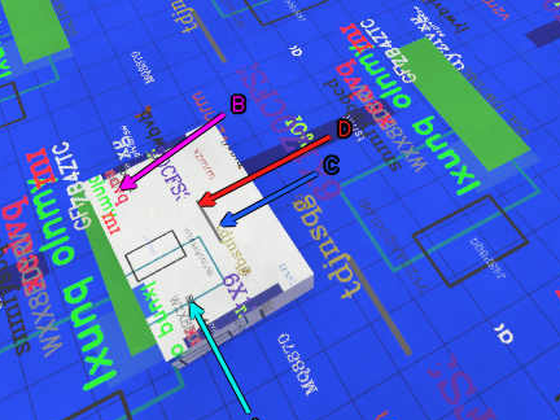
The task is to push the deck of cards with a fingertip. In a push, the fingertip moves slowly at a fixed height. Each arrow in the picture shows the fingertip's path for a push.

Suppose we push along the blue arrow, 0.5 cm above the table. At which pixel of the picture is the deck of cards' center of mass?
(196, 235)

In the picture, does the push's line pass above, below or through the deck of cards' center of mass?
Through it

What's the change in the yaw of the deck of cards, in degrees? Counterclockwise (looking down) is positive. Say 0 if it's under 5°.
0
